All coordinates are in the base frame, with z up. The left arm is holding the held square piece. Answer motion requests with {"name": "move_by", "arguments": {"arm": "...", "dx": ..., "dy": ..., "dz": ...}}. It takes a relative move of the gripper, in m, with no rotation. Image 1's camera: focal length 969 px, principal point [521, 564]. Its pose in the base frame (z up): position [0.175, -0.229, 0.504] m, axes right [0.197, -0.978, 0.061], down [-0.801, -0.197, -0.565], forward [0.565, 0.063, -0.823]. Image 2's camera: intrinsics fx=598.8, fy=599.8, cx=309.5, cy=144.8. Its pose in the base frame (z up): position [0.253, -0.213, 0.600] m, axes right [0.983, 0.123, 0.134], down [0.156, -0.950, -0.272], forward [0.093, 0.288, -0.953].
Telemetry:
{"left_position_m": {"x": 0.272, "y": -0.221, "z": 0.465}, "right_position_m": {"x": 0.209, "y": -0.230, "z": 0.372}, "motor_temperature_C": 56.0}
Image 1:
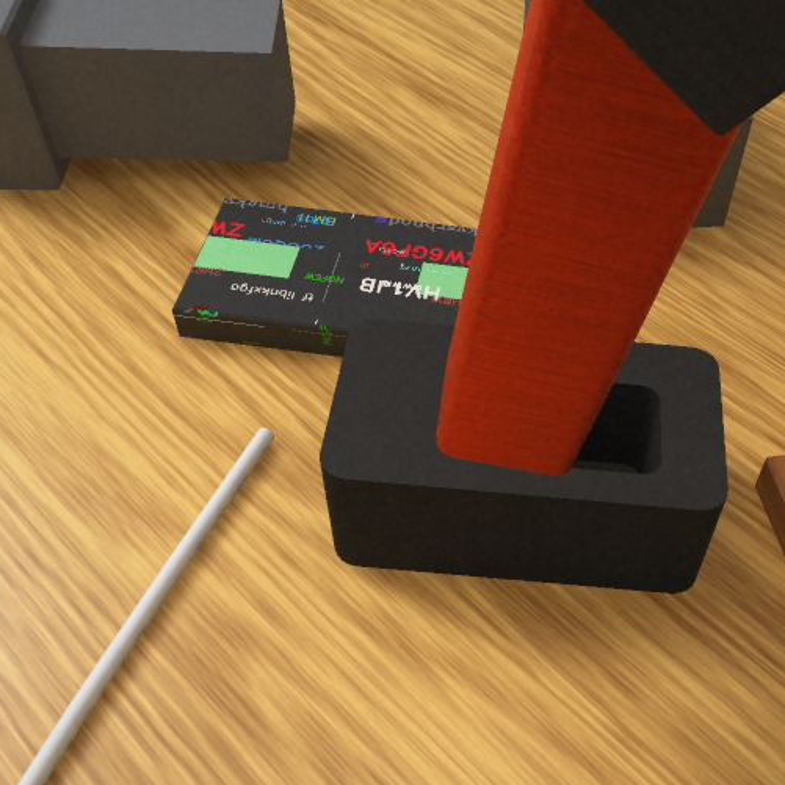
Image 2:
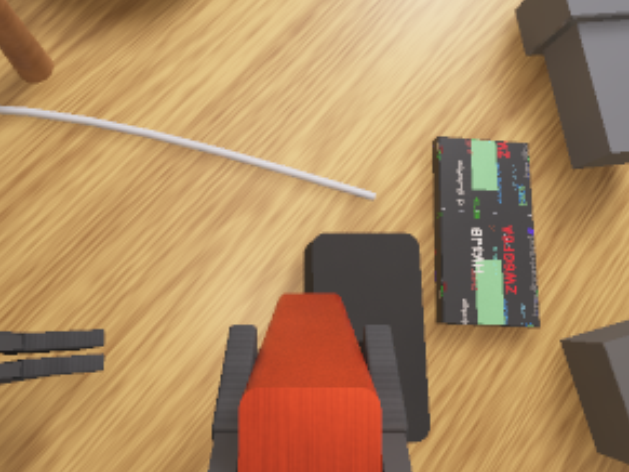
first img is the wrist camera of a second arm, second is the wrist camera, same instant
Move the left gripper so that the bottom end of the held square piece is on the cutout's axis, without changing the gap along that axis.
{"name": "move_by", "arguments": {"arm": "left", "dx": 0.026, "dy": -0.014, "dz": 0.000}}
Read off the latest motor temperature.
56.0 C
